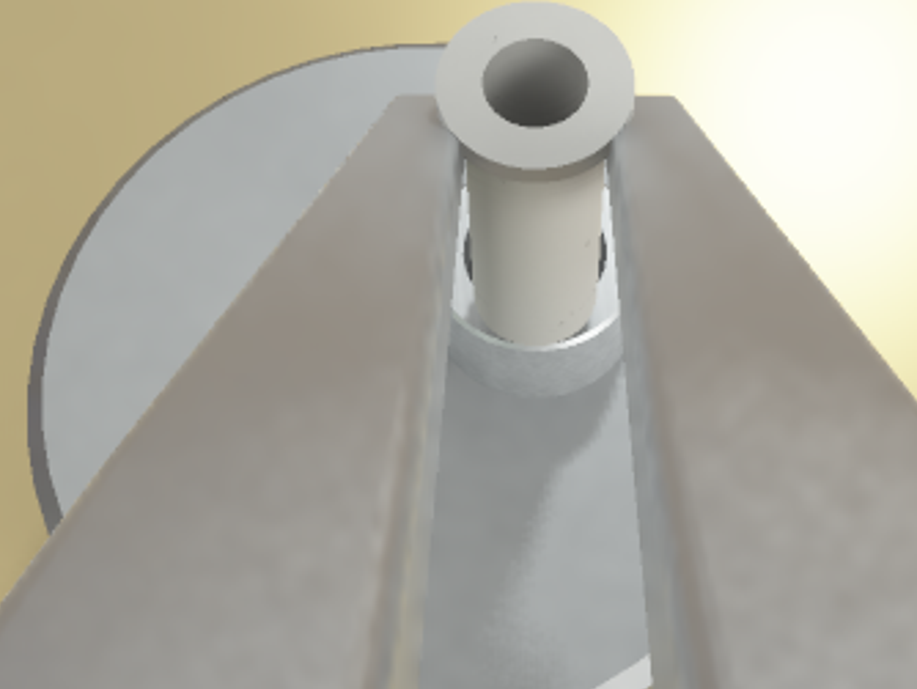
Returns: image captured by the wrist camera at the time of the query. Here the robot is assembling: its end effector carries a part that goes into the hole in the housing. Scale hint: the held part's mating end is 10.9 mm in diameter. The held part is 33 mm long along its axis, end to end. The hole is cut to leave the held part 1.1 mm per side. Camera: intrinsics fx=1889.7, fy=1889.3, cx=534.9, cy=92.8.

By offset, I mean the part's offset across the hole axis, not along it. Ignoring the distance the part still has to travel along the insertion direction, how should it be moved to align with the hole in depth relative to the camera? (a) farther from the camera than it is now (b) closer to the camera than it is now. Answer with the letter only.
a
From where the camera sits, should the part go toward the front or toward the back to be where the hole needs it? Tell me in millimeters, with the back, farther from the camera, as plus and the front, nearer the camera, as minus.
+5 mm
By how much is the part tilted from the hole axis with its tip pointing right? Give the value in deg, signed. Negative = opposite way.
0
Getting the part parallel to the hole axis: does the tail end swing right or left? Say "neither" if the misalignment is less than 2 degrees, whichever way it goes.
neither
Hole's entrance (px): (535, 251)
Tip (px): (535, 289)
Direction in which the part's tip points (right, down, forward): [0.00, 0.54, 0.84]
